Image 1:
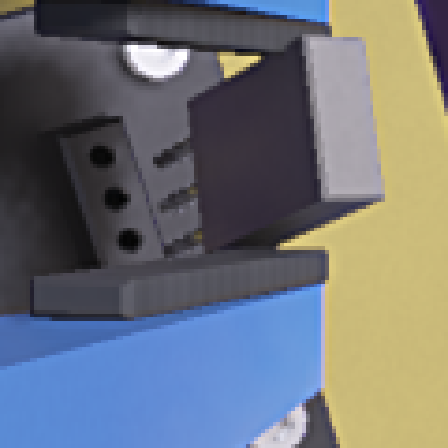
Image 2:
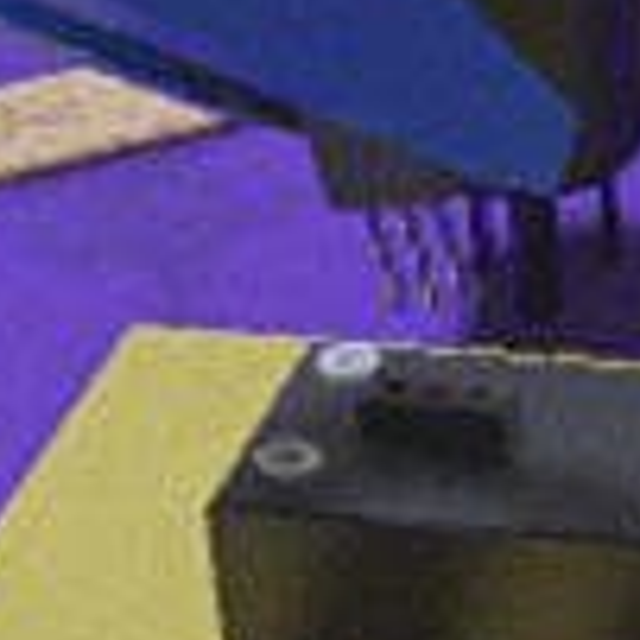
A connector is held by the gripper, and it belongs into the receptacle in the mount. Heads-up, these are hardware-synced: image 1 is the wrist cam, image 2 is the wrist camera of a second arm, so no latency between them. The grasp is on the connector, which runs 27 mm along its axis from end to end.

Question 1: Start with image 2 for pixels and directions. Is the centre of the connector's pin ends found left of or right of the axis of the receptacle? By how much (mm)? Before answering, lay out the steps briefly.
Tip at [438, 308], receptacle at [436, 389]
Gap along the axis ≈ 7.0 mm
Pushed straight in, it lands at [445, 386]
Its miss has a component of 8.5 px right
Scale that way ≈ 12.53 px/mm
Offset = 8.5 / 12.53 = 0.7 mm
Answer: right, 0.7 mm
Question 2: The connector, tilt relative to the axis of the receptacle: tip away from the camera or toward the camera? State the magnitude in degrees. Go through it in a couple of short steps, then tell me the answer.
If it were straight, the connector would be seen about 62° from end-on
It's seen about 72° from end-on
Its tail end leans 72 - 62 = 10° away from the camera, so its tip points toward the camera
Answer: toward, 10°
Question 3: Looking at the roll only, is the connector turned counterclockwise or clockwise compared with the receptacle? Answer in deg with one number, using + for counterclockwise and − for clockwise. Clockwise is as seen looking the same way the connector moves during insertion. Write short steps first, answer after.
Across its tip, its midline runs from [398, 309] to [478, 306]
Matched to the receptacle, that would run from [390, 316] to [485, 299]
So it's rolled about 19° clockwise
Answer: -19
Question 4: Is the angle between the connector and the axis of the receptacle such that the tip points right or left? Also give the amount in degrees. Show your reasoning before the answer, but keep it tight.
Tip at [438, 308]
10 mm back along its center line: [399, 188]
If it were straight, that would be at [427, 191]
The difference has a component of 27.4 px left
At about 12.91 px/mm, that's 27.4 / 12.91 = 2.1 mm
Its tail end leans asin(2.1 / 10) = 12° that way, so its tip points right
Answer: right, 12°
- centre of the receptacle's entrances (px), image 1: [116, 198]
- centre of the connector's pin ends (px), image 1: [167, 206]
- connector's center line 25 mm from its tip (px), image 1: [330, 124]
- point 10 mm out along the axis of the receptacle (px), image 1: [176, 204]
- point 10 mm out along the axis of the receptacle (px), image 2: [426, 276]
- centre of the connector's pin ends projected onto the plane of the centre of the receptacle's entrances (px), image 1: [125, 202]
